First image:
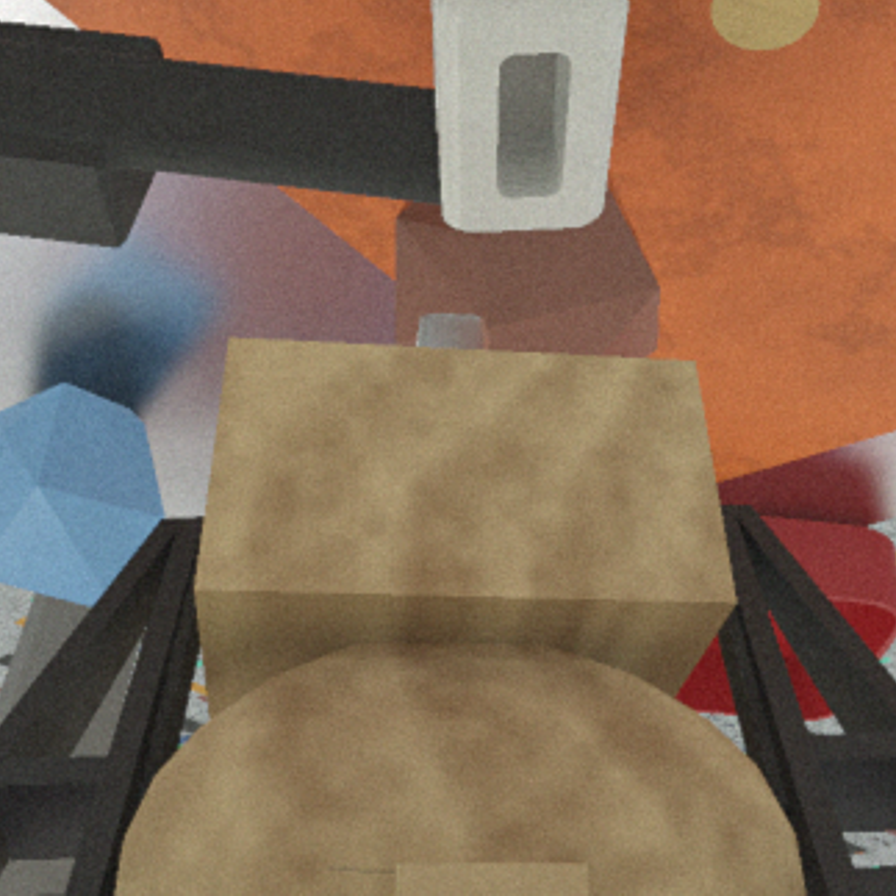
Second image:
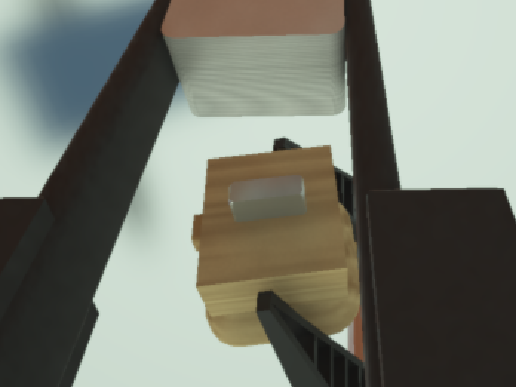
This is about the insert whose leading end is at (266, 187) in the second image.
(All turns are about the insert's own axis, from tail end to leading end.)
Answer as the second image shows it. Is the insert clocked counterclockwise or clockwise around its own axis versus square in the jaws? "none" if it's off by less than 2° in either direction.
counterclockwise
